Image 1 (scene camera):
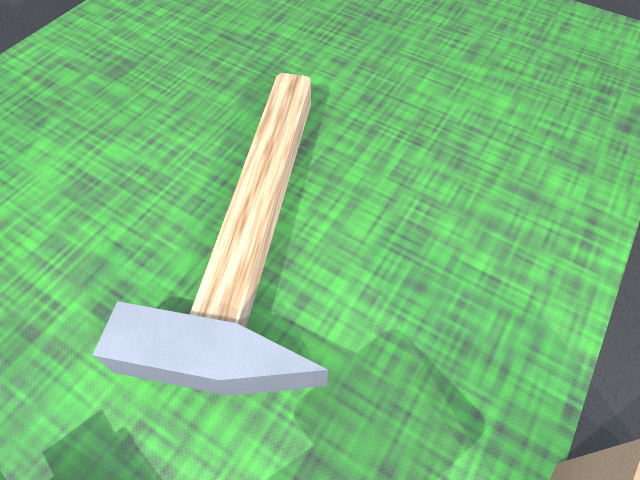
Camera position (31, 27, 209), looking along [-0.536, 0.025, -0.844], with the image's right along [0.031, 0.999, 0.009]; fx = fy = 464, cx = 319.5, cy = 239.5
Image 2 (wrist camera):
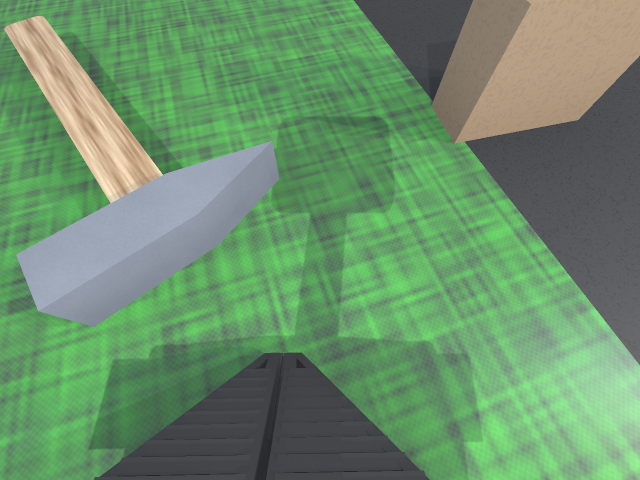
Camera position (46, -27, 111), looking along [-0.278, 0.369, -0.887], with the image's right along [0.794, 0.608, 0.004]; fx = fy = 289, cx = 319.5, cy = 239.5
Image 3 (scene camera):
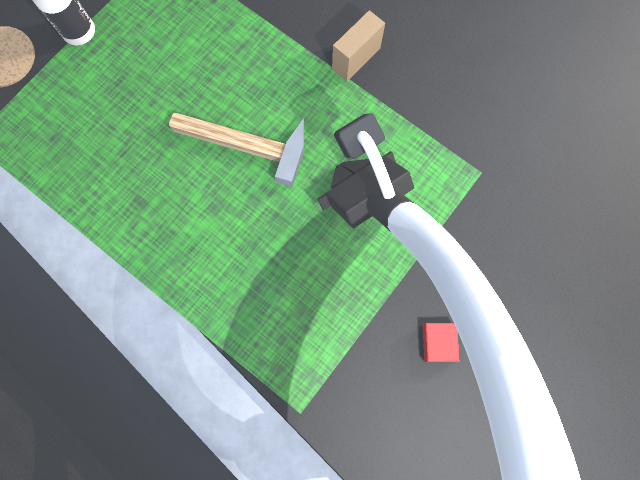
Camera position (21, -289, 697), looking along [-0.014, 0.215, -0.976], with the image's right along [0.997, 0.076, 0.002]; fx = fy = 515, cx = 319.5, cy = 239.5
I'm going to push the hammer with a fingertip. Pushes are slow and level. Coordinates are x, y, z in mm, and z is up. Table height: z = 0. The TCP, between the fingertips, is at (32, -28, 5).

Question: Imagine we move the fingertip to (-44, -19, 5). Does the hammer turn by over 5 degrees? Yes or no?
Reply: No
